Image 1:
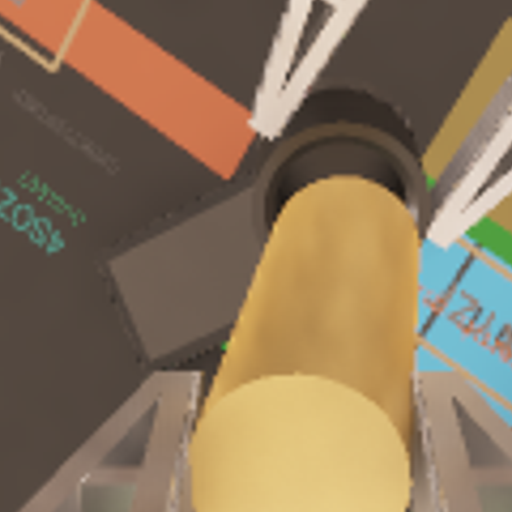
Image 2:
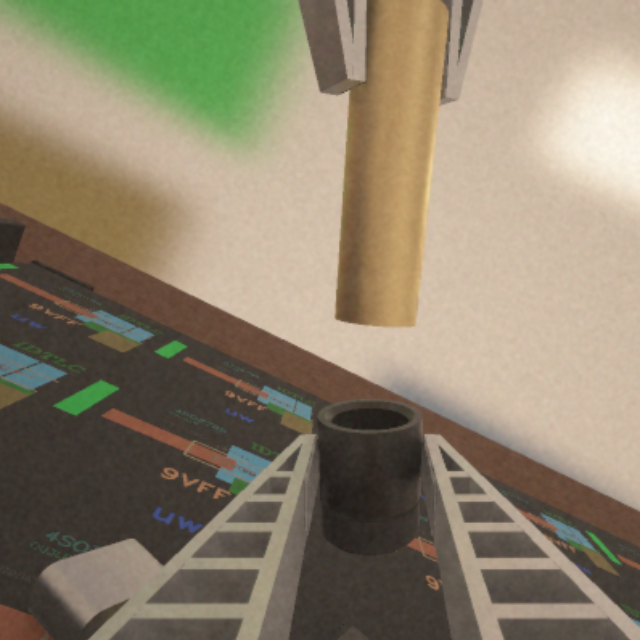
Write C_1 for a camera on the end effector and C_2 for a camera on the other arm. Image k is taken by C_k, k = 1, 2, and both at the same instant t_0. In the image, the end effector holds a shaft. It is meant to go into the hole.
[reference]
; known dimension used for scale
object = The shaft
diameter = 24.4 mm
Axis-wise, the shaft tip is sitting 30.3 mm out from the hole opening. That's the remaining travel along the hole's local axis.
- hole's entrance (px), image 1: (341, 210)
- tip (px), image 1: (345, 248)
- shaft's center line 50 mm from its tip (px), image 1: (320, 368)
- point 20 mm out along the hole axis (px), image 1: (344, 245)
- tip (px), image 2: (375, 321)
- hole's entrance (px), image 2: (369, 414)
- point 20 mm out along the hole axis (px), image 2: (369, 353)
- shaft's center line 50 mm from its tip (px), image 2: (390, 139)
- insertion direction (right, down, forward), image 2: [0.00, 0.96, 0.29]
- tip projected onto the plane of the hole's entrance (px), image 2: (375, 416)
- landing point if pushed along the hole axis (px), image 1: (341, 195)
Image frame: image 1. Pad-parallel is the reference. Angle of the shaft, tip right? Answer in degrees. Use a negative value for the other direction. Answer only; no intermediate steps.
5
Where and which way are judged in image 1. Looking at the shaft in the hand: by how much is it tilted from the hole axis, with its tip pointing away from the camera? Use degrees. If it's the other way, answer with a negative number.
1
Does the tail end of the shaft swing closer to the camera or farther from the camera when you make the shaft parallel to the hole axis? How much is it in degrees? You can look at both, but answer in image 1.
farther, 1°
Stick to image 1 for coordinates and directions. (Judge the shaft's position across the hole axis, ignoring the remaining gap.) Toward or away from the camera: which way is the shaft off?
Toward the camera
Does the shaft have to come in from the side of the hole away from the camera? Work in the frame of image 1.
No
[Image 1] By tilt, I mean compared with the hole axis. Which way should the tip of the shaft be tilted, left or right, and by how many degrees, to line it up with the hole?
Left, 5 degrees
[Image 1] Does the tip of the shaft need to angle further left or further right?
Further left
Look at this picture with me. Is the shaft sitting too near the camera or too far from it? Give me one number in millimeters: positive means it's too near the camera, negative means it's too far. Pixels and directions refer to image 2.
+2.4 mm
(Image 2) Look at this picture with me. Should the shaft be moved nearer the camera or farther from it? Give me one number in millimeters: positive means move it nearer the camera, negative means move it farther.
-2.4 mm
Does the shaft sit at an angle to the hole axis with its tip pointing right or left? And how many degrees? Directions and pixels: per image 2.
left, 5°
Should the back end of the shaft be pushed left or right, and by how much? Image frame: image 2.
Left, 5°
